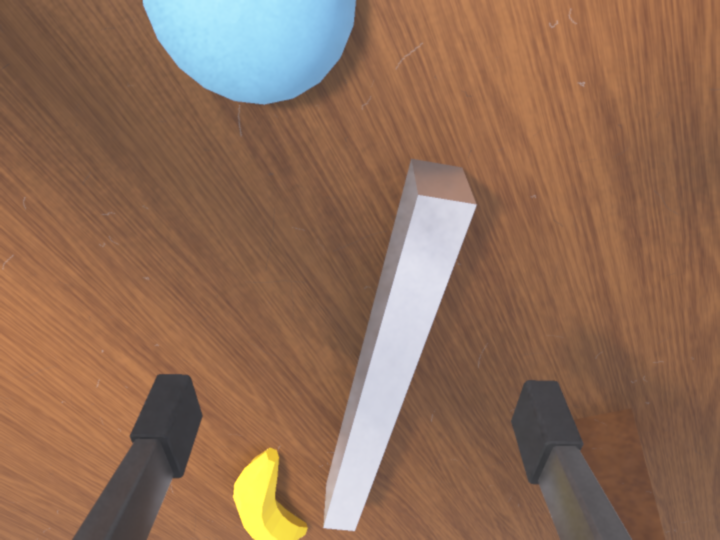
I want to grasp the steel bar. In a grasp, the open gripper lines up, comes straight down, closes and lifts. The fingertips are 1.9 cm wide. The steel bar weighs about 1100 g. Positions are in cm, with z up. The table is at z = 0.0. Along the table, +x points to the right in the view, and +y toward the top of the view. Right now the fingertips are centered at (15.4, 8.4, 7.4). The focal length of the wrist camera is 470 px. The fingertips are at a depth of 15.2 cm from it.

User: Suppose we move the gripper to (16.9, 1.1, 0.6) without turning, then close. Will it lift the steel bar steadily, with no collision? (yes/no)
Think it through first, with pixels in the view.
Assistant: Open fingertips: (290, 379) and (484, 382)
Their height above the table: 0.6 cm
Way in: clear.
The fingers overlap it by 2.3 cm from their tips.
Width at the pads: 2.2 cm
Once gripped, the pads press on it about 5° from head-on.
Weight: about 1100 g
Center of mass: (375, 391), 0.2 cm horizontally from the middle of where it's gripped
The pads can hold that.
Answer: yes

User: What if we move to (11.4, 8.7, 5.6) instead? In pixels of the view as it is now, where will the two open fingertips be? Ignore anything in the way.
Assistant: (94, 346) and (388, 351)

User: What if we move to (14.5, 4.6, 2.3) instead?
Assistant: (227, 357) and (452, 361)

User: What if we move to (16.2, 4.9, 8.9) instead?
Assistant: (230, 495) and (531, 500)
